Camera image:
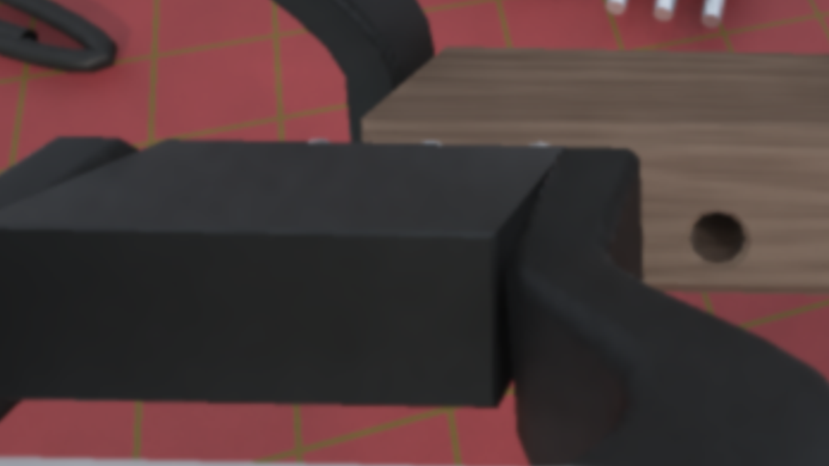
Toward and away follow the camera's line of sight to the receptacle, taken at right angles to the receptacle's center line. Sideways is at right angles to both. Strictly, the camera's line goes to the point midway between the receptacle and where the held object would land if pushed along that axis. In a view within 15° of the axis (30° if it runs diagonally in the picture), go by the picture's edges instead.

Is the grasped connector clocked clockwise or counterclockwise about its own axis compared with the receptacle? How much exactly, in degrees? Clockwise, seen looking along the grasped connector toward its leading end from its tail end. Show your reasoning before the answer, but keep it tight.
Across its leading end, its midline runs from (430, 142) to (430, 181)
Matched to the receptacle, that would run from (430, 142) to (430, 181)
So it's rolled about 0°
Answer: 0 degrees
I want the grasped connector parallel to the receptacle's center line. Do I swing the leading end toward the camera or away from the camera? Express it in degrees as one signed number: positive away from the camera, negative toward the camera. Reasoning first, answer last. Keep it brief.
Leading end at (430, 161)
30 mm back along its center line: (310, 257)
If it were straight, that would be at (311, 296)
The difference has a component of 32.3 px toward the camera
At about 10.93 px/mm, that's 32.3 / 10.93 = 3.0 mm
Its tail end leans asin(3.0 / 30) = 6° that way, so its leading end points away from the camera
Answer: -6
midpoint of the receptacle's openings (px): (611, 238)
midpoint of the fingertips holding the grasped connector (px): (359, 205)
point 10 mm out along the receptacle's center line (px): (595, 280)
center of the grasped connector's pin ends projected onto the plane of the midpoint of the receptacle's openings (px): (437, 153)
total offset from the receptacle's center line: 21.5 mm
